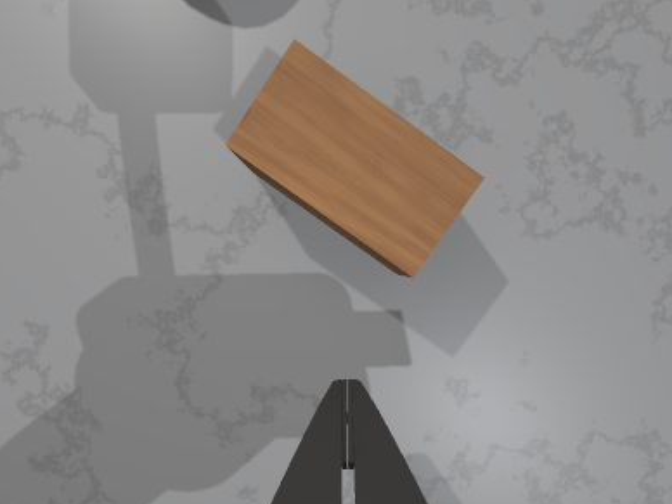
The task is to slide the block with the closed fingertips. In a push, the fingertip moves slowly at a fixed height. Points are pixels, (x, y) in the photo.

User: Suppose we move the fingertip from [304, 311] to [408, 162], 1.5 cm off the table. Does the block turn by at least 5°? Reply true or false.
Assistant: true
